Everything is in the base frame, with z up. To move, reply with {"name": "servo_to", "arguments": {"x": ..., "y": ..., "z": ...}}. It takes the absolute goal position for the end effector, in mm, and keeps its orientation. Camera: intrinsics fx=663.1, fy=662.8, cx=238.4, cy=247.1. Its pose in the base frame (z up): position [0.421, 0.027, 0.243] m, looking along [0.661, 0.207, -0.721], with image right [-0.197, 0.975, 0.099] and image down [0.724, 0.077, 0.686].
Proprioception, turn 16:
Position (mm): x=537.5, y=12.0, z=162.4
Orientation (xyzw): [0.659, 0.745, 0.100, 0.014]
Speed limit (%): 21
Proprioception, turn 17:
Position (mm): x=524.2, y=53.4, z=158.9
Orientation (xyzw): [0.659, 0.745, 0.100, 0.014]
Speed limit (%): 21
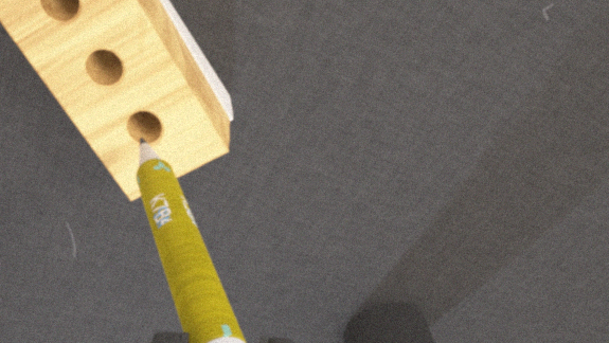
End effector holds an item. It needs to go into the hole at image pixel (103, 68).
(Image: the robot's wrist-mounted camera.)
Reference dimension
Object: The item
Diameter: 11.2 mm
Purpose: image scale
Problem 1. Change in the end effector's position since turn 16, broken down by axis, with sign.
x=-13.3, y=41.4, z=-3.5
